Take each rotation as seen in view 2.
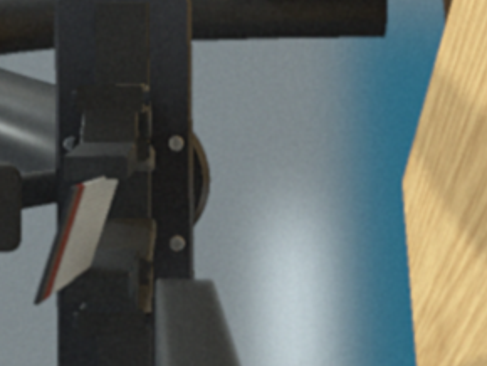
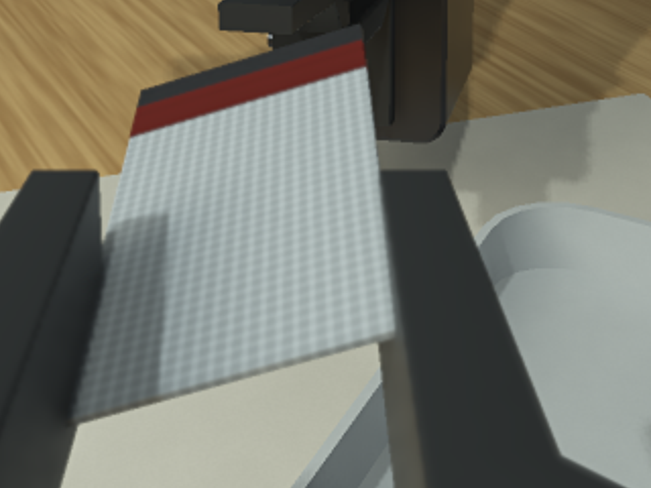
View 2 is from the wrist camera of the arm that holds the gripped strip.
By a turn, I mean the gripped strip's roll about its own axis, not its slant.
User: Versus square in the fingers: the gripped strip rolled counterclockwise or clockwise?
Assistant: counterclockwise

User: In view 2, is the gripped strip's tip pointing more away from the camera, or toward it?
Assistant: away

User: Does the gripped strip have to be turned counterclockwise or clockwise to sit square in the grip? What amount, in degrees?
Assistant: clockwise, 18.6°
